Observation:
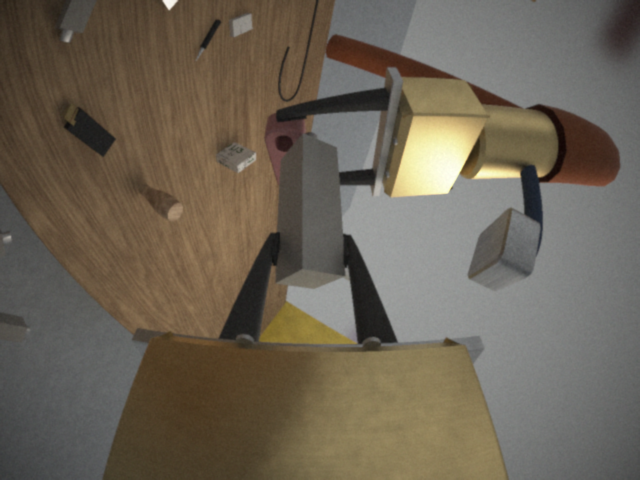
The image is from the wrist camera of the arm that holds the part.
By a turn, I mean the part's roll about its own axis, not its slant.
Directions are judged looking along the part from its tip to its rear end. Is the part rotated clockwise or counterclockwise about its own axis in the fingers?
counterclockwise
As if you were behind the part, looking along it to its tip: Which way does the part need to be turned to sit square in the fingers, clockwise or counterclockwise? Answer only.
counterclockwise
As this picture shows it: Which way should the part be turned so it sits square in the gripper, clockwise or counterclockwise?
counterclockwise
